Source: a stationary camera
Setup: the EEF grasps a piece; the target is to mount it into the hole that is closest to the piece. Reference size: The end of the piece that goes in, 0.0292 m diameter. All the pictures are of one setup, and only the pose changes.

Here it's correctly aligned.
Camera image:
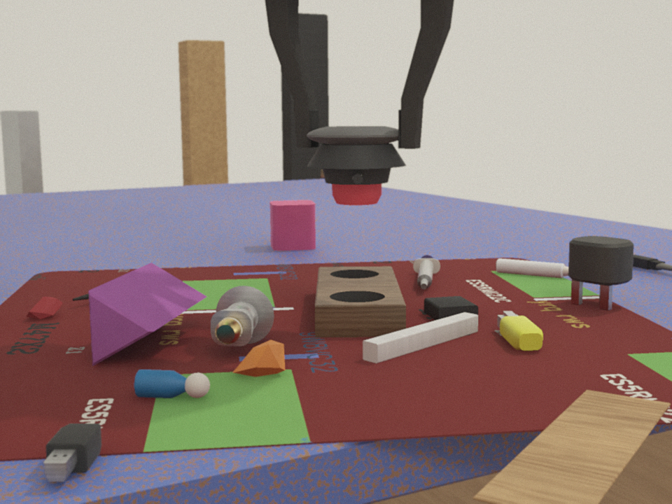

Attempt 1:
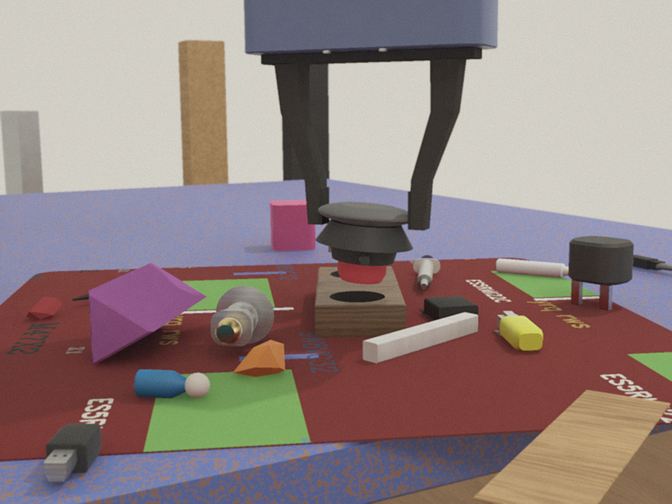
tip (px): (360, 279)
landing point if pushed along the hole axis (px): (361, 297)

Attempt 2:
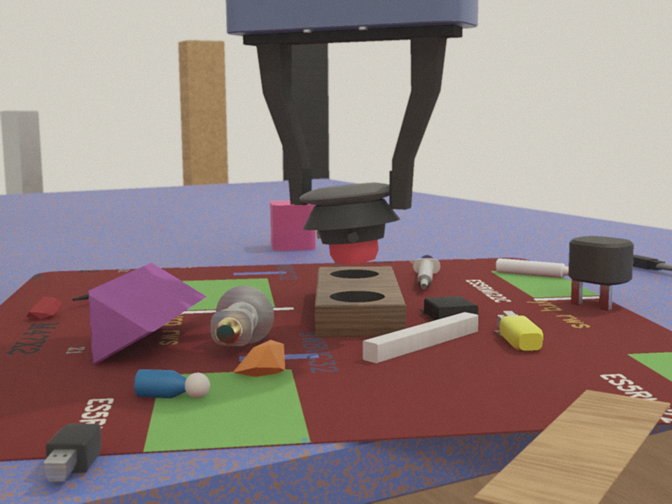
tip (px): (355, 260)
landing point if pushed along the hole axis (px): (355, 297)

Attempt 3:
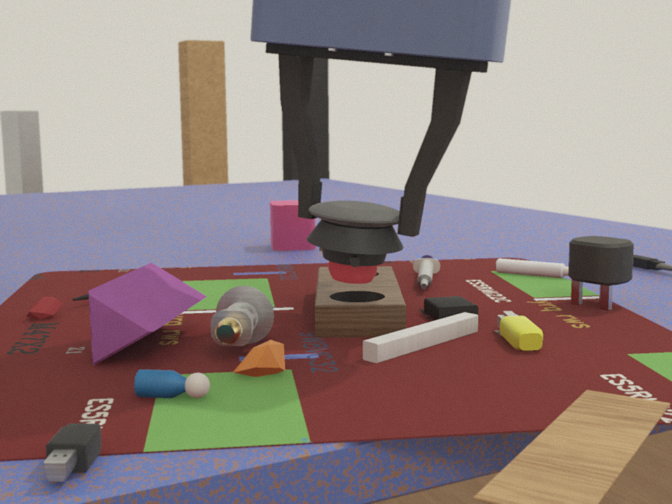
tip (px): (351, 278)
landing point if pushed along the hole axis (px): (351, 295)

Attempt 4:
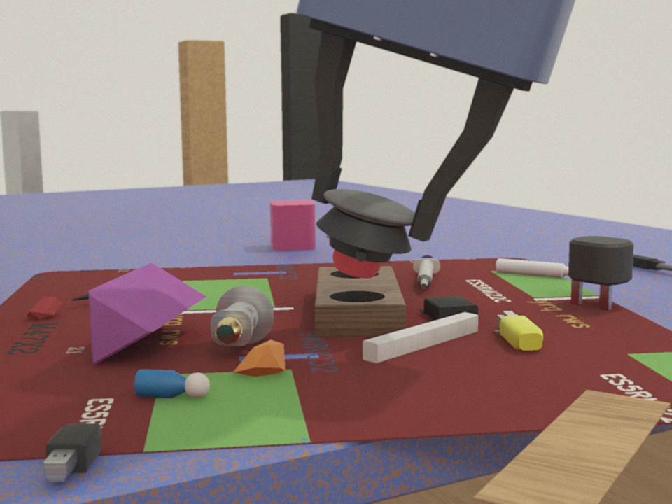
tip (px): (353, 270)
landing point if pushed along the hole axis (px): (354, 297)

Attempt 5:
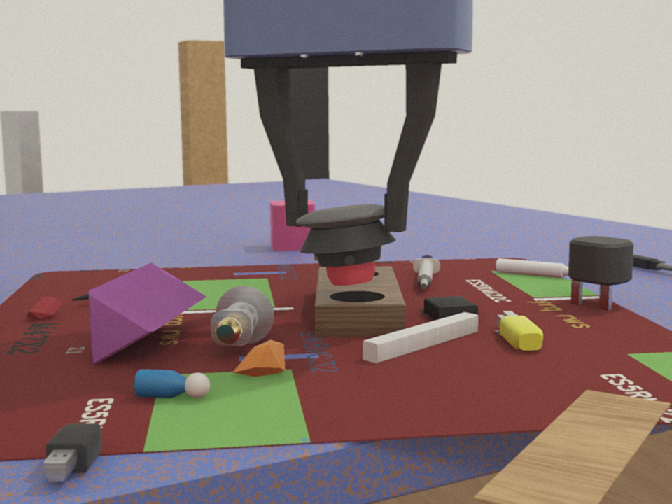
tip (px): (352, 281)
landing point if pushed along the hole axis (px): (352, 295)

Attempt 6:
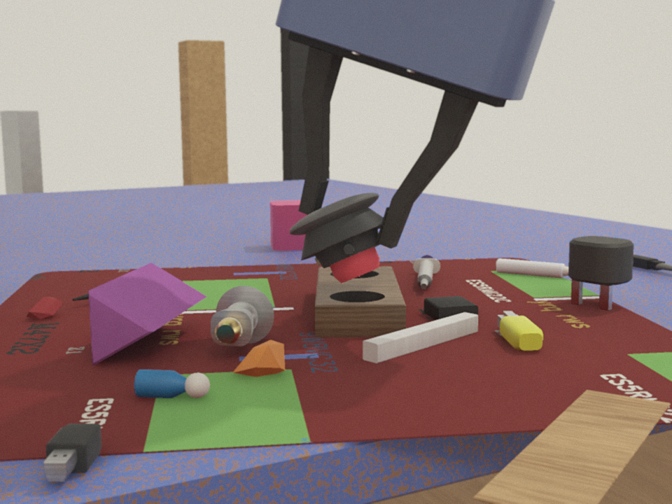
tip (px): (360, 275)
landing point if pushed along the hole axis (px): (360, 297)

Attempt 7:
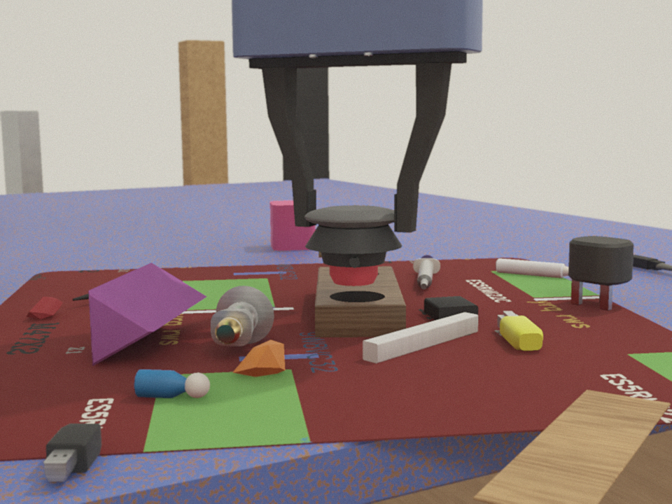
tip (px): (353, 282)
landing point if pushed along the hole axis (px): (353, 295)
